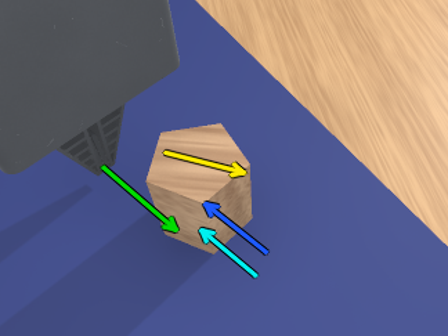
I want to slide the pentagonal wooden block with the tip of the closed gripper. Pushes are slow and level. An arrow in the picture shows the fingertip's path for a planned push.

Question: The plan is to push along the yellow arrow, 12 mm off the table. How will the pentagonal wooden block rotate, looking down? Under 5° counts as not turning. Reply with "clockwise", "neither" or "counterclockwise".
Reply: clockwise
